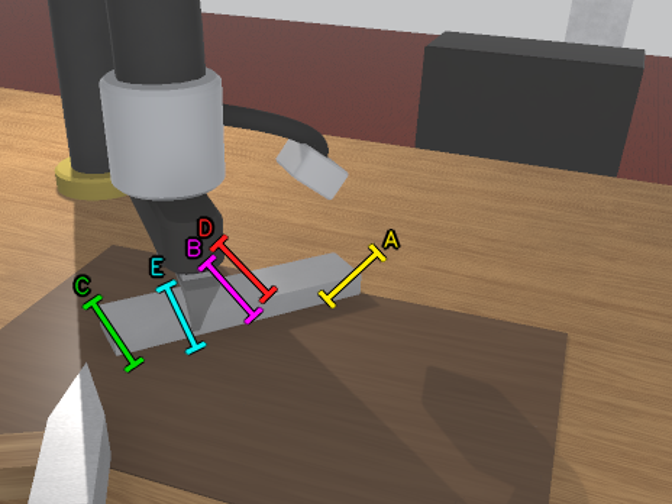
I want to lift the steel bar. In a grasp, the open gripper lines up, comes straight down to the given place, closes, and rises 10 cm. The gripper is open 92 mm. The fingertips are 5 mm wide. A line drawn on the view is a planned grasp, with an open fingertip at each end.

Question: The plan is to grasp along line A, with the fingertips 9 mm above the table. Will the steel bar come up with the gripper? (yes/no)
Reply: no
